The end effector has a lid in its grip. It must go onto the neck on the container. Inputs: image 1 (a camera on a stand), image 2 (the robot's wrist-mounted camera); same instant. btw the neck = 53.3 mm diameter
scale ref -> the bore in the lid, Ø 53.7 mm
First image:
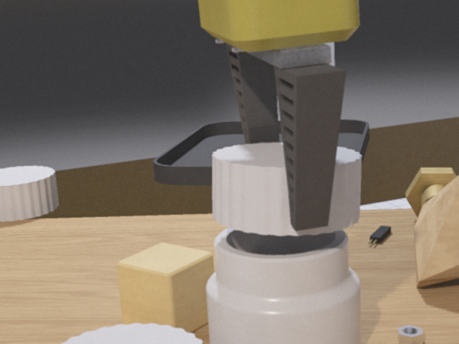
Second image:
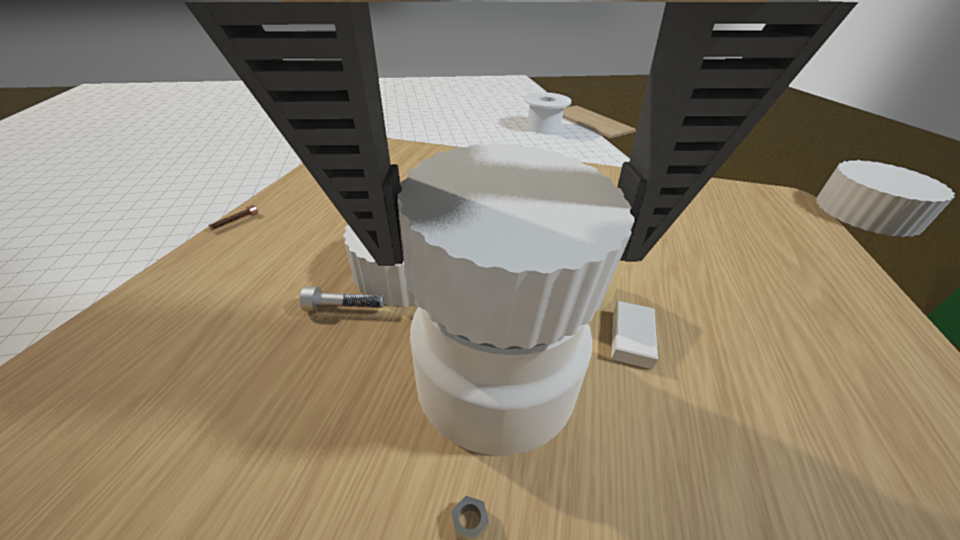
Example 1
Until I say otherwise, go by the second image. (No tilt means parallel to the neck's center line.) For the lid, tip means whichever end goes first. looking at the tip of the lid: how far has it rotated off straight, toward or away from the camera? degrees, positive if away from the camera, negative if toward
+3°

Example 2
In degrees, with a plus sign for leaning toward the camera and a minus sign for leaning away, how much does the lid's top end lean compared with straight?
+3°

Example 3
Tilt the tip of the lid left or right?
Right

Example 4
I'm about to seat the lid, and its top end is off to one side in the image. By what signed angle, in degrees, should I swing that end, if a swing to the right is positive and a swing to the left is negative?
-2°

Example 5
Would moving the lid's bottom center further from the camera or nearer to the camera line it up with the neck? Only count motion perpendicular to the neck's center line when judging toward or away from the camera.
further

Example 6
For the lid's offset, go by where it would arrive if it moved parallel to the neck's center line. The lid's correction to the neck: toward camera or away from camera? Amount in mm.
Away from camera, 2.2 mm.

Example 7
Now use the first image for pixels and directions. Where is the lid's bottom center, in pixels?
(285, 215)

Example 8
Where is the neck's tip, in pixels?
(280, 236)

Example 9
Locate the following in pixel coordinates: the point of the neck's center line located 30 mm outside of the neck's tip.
(277, 162)

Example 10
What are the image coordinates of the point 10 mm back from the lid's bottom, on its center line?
(285, 191)

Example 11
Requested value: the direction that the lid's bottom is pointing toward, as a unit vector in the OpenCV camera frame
[0.00, 0.98, 0.20]

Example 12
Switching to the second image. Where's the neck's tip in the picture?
(504, 284)

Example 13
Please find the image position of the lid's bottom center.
(504, 267)

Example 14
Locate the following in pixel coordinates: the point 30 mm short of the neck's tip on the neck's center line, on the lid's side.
(513, 198)

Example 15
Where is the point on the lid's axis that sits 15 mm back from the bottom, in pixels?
(510, 225)

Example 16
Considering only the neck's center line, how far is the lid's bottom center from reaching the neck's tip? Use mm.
8.5 mm

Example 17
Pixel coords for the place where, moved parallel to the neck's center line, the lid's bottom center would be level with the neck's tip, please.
(502, 288)

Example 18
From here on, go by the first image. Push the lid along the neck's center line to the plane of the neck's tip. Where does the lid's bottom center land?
(286, 236)
